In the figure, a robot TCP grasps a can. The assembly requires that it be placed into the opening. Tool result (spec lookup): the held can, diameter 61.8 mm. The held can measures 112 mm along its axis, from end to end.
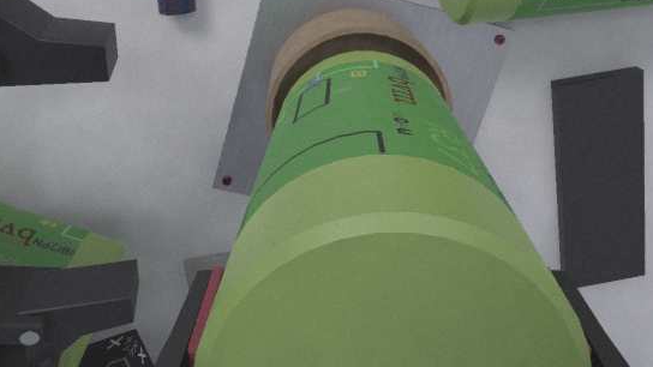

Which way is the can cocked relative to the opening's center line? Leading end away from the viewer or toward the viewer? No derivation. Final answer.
away
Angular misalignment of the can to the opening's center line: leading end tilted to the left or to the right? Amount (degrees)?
right, 4°
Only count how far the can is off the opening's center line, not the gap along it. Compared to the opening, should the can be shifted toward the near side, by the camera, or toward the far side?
Toward the near side, 2.3 mm.
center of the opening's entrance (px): x=360, y=118
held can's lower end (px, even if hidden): x=363, y=133
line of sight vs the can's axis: 21°
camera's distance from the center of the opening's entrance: 20.1 cm
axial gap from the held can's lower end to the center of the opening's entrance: 8.3 mm
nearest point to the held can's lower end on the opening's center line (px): x=363, y=127
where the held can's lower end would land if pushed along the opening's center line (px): x=360, y=123
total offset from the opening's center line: 2.4 mm
